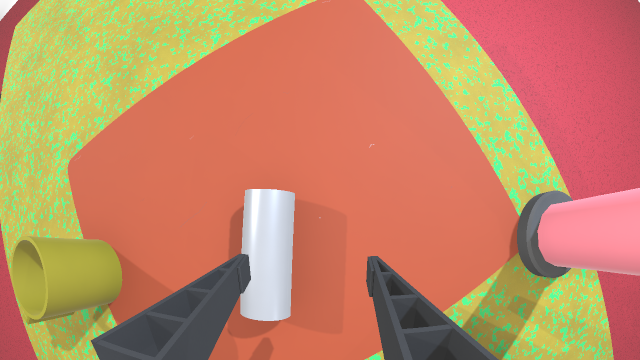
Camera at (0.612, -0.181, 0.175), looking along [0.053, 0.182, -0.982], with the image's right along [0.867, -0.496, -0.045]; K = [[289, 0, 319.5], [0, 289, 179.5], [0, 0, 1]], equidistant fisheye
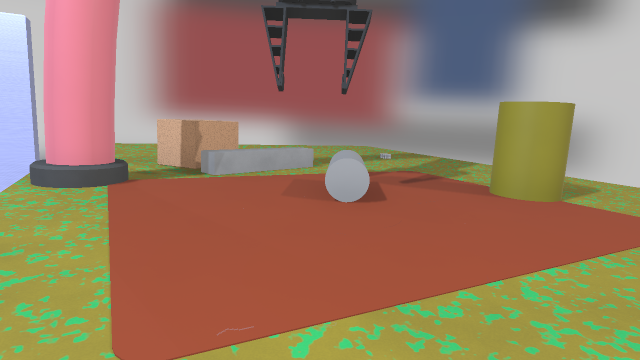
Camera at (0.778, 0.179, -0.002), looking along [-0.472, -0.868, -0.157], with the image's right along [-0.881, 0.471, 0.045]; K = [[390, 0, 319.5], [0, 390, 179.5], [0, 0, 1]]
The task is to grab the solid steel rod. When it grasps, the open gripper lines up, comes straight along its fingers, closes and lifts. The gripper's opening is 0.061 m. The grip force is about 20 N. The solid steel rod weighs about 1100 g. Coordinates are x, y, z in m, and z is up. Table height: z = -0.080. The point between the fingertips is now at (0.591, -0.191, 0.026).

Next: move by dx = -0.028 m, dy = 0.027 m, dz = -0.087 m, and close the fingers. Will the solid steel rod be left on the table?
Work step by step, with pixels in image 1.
Open fingertips: (236, 242) and (307, 244)
Their height above the table: 0.019 m
Way in: clear.
The fingers overlap it by 0.027 m from their tips.
Width at the pads: 0.041 m
Once gripped, the pads press on it head-on.
Weight: about 1100 g
Center of mass: (266, 254)
The pads can hold that.
Answer: No

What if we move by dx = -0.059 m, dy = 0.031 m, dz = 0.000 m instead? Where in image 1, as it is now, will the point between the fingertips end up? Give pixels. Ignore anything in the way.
(190, 266)

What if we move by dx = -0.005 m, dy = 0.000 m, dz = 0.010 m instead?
(296, 276)

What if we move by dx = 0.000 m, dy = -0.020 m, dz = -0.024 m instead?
(327, 293)

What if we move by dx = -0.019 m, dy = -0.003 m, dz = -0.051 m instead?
(292, 277)

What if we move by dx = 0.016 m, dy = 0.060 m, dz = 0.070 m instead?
(238, 98)

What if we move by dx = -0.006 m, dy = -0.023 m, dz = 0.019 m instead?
(318, 323)

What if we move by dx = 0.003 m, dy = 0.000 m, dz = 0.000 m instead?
(311, 266)

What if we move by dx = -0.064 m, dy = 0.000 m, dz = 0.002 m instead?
(207, 319)
